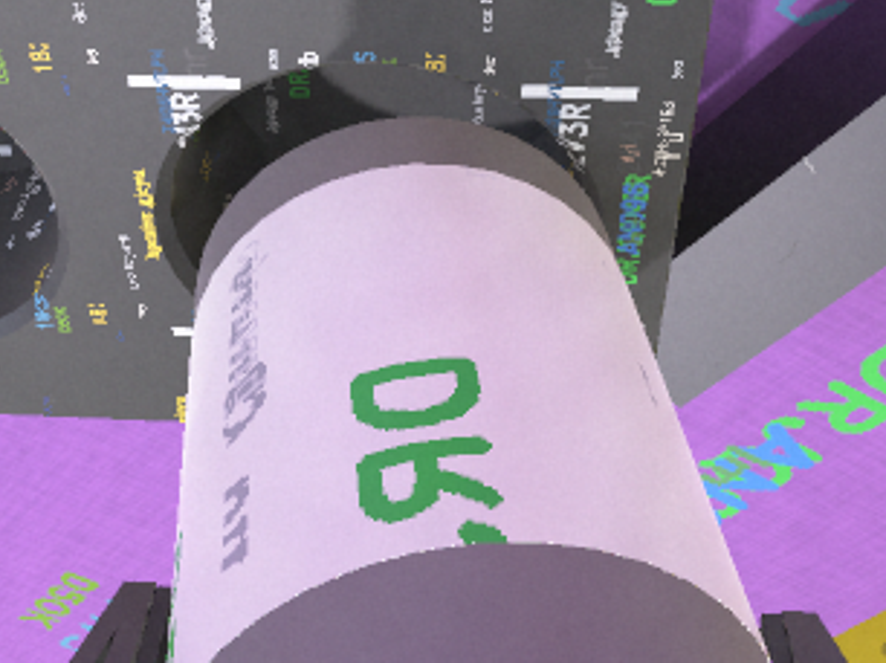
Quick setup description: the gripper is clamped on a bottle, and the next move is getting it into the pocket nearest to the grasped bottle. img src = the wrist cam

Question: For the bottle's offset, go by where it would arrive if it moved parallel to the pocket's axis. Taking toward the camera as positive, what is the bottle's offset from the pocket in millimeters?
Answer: -1.9 mm

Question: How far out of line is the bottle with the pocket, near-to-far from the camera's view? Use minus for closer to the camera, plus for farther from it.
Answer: +1.9 mm

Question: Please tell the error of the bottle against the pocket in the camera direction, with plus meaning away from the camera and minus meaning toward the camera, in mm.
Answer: +1.9 mm

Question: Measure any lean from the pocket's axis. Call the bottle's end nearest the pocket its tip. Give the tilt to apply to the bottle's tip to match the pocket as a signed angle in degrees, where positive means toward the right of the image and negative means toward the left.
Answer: +7°

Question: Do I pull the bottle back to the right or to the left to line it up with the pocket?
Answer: left

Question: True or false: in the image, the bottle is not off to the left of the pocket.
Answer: True

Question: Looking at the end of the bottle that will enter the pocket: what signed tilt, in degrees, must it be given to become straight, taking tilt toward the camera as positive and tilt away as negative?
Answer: 12°

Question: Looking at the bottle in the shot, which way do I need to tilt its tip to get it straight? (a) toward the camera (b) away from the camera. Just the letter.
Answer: a

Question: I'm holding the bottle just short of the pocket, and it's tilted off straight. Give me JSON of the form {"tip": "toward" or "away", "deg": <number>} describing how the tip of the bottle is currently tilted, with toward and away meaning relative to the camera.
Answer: {"tip": "away", "deg": 12}
